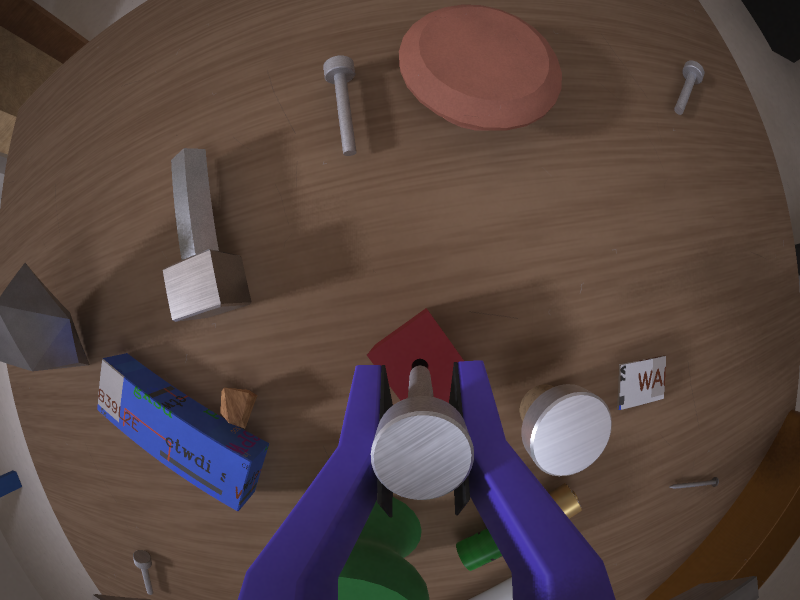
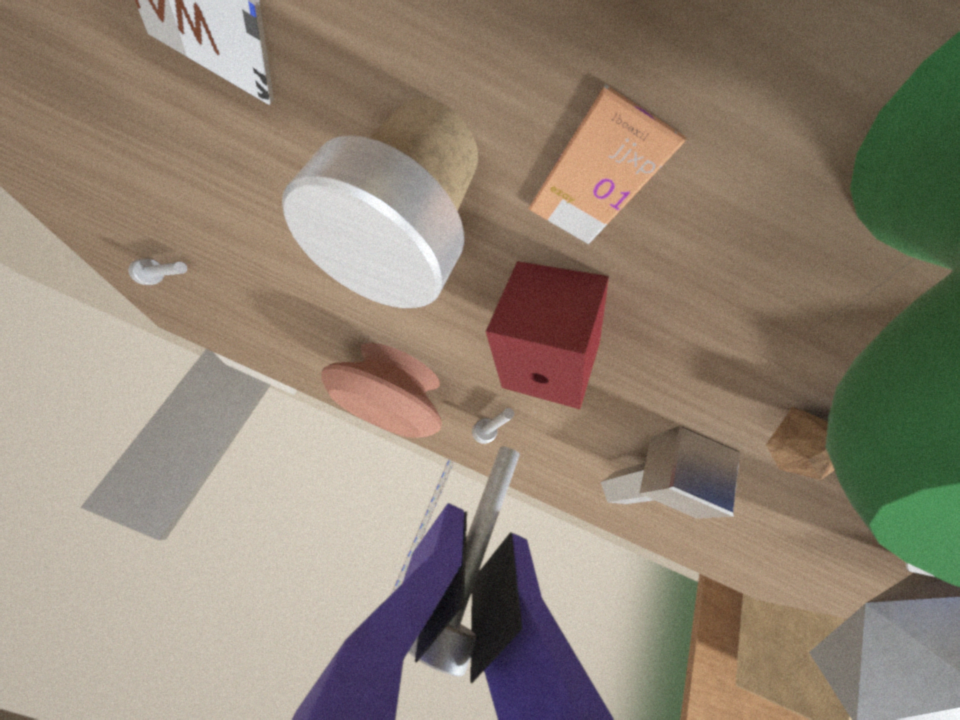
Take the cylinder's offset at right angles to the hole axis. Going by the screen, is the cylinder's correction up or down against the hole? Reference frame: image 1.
The correction is down on the screen.
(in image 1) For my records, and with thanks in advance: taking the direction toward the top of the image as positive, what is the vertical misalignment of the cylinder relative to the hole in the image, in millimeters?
+2.7 mm
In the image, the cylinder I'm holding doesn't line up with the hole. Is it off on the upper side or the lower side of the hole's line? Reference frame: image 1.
upper
